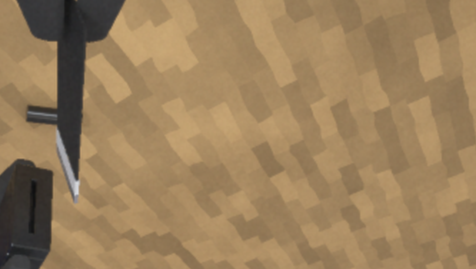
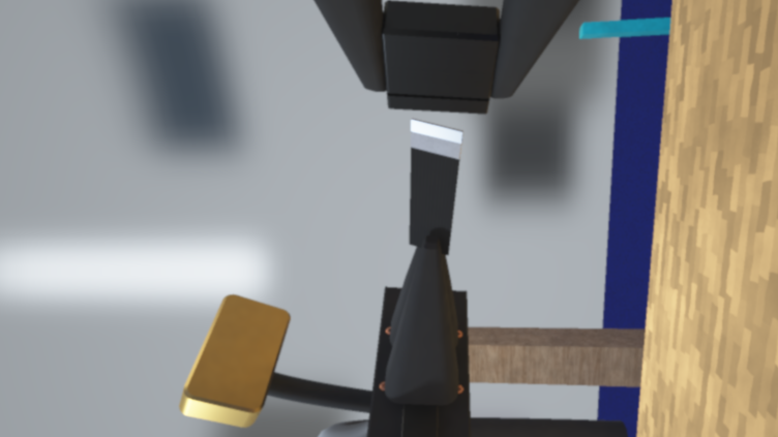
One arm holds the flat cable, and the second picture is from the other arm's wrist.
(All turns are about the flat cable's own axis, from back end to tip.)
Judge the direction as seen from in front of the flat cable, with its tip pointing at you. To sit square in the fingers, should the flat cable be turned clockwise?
No

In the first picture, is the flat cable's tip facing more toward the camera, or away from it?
Away
